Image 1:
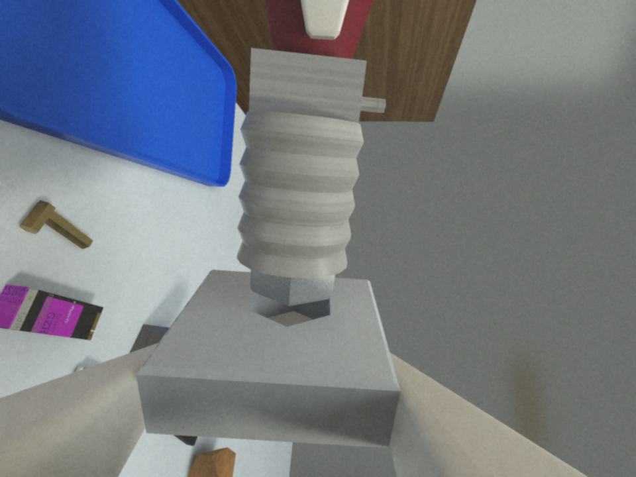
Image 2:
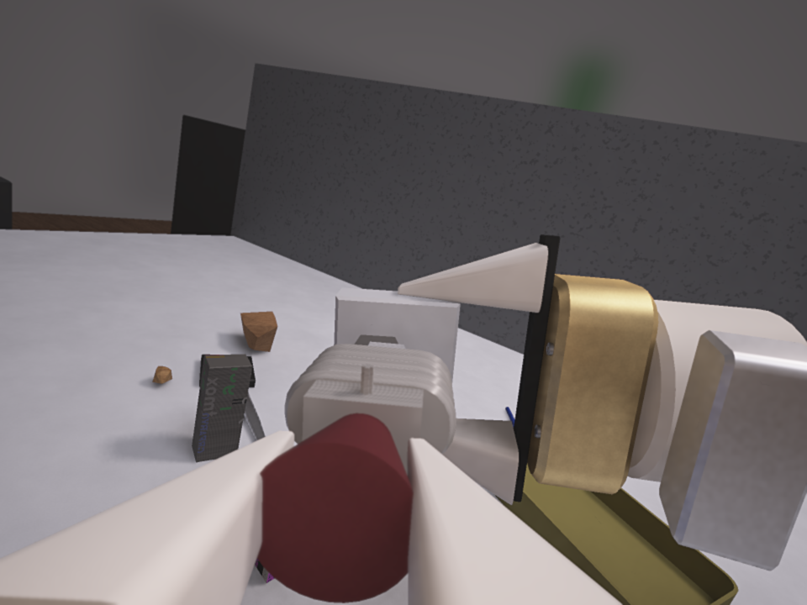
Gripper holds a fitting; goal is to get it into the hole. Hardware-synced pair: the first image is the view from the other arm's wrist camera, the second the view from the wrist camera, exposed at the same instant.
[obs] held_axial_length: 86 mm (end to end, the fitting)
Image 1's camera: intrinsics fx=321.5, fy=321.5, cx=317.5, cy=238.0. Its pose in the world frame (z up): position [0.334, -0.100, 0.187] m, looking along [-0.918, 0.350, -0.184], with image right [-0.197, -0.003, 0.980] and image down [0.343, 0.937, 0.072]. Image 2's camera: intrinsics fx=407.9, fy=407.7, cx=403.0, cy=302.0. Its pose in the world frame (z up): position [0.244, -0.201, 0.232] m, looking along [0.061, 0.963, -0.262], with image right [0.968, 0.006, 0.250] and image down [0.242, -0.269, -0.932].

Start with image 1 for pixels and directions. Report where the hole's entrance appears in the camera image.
(291, 299)

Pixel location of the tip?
(292, 285)

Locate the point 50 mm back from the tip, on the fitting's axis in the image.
(308, 102)

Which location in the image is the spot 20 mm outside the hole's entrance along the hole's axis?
(294, 240)

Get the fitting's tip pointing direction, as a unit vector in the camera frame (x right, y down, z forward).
[-0.10, 0.95, 0.28]

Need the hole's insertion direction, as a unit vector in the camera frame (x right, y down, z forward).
[-0.07, 0.93, 0.36]

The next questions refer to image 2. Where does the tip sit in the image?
(385, 369)

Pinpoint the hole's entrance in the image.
(376, 363)

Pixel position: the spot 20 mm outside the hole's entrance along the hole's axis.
(373, 383)

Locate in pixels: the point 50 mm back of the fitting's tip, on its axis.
(364, 431)

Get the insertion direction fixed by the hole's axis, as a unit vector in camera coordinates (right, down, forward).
[-0.01, -0.21, 0.98]

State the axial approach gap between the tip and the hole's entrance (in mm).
7 mm

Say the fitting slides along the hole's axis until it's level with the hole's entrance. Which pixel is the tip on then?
(386, 363)

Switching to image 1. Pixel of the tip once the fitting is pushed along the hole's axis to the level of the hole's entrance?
(292, 306)

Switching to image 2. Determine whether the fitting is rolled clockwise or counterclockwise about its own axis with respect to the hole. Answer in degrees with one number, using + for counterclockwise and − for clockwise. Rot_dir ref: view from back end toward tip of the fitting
0

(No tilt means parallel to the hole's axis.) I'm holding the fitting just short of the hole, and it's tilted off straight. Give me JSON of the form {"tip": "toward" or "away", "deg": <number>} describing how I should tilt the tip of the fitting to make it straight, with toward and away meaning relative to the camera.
{"tip": "toward", "deg": 2}

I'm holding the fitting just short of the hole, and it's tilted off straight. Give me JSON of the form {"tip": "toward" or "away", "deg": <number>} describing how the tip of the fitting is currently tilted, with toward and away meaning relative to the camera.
{"tip": "away", "deg": 2}

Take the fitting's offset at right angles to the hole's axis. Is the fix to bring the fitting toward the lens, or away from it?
Away from the lens, 1 mm.

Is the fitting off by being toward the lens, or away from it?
Toward the lens, 1 mm.

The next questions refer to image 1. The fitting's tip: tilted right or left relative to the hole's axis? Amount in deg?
left, 2 degrees

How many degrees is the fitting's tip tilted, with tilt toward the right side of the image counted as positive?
-2°
